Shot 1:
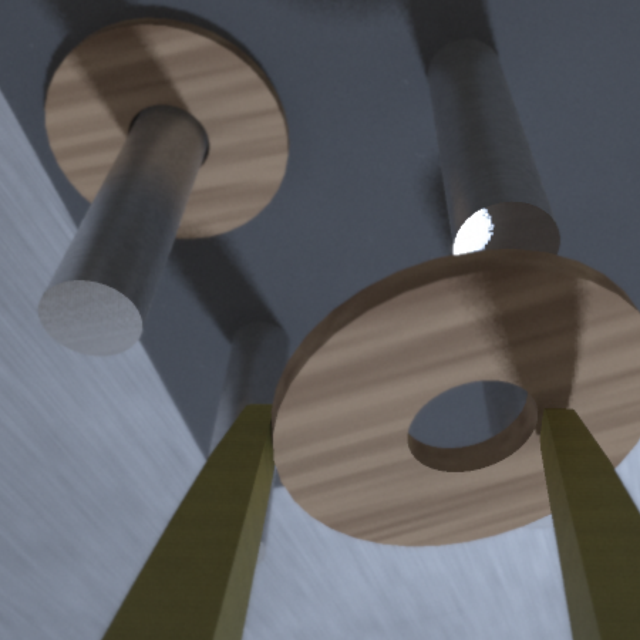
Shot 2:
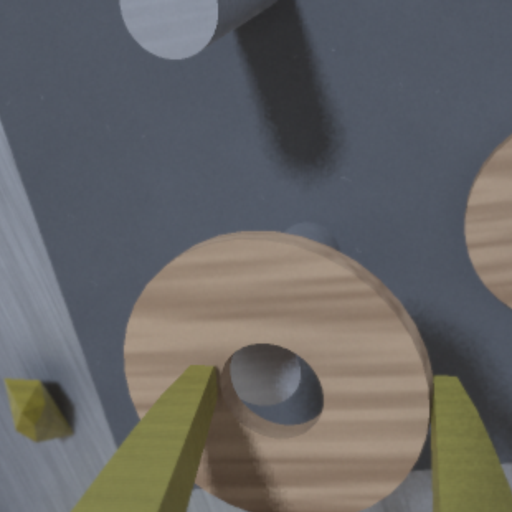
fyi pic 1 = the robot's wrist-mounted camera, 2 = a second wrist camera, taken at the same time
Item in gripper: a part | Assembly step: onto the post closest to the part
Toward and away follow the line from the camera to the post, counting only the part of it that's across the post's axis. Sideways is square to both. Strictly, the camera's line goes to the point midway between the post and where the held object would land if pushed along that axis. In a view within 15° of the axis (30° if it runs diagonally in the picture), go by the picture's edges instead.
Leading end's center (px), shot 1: (465, 404)
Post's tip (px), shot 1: (507, 246)
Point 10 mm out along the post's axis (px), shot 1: (518, 291)
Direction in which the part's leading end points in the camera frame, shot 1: [-0.18, -0.60, 0.78]
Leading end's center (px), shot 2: (280, 379)
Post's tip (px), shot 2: (260, 370)
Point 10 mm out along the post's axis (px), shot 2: (248, 398)
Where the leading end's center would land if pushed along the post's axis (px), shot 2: (300, 323)
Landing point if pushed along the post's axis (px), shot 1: (451, 302)
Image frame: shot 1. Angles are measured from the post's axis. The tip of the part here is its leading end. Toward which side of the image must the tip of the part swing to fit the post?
Right
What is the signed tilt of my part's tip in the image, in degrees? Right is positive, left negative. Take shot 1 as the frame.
-9°
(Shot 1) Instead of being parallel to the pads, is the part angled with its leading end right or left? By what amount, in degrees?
12° left
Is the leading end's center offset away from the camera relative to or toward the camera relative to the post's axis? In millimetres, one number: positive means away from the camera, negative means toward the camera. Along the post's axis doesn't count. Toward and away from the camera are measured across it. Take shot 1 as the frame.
8.2
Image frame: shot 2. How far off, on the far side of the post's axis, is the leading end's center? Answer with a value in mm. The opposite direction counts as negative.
-11.9
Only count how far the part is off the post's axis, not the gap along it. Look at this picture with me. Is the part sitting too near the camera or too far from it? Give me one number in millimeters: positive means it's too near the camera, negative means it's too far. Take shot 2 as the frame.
+11.9 mm
